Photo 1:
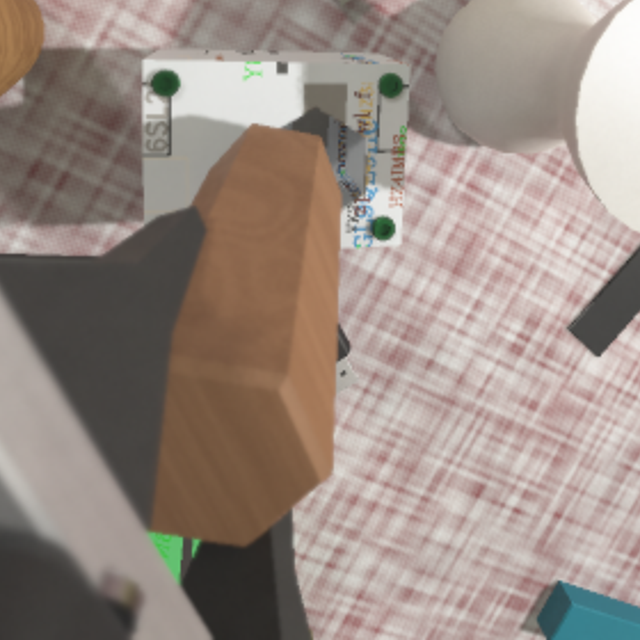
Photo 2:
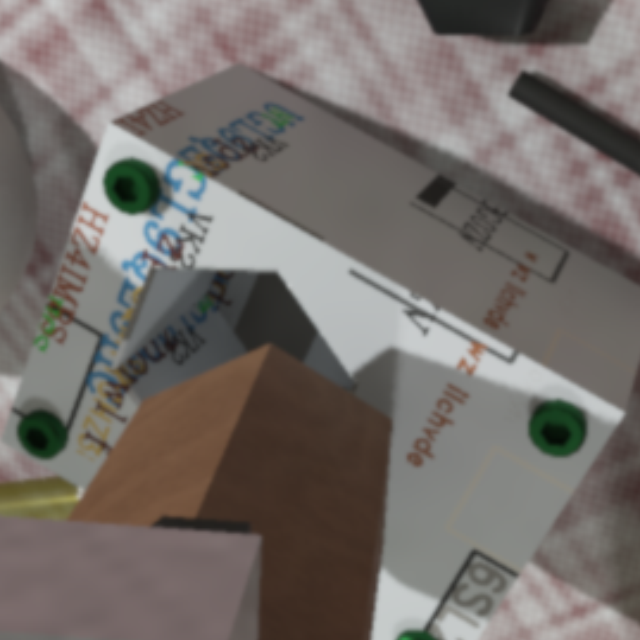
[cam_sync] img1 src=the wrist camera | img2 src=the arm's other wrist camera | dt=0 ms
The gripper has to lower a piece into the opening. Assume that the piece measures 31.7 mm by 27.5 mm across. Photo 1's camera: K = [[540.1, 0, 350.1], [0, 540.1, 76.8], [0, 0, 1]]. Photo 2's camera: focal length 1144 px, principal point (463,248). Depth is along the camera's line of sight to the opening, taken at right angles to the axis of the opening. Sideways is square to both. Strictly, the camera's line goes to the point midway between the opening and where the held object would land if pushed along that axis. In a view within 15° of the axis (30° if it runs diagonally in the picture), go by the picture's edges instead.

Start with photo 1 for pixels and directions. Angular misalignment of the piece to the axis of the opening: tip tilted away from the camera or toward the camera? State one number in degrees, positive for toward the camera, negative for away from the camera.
5

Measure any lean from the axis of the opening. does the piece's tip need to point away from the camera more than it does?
yes

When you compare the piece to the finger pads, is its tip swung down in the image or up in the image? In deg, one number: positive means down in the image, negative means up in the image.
0

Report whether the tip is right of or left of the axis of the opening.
Left

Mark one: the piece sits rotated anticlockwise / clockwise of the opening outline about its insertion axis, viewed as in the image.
anticlockwise

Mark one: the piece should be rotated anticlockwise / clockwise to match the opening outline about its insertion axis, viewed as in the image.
clockwise

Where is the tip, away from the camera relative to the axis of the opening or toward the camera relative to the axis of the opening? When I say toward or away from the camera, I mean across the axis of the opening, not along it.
Toward

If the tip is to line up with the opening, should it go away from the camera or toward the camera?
Away
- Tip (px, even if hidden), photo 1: (276,179)
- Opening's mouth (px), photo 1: (314,168)
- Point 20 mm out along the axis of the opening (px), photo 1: (327,194)
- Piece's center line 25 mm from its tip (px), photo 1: (260,240)
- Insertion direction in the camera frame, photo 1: [-0.21, -0.13, 0.97]
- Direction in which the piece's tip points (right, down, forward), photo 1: [0.00, -0.29, 0.96]
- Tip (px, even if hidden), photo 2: (267,468)
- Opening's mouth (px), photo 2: (230,377)
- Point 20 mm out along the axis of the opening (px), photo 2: (146,461)
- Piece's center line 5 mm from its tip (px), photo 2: (260,490)
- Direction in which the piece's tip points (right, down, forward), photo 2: [0.00, -0.29, 0.96]
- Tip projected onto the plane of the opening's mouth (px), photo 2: (303,424)
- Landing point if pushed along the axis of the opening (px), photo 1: (273,166)
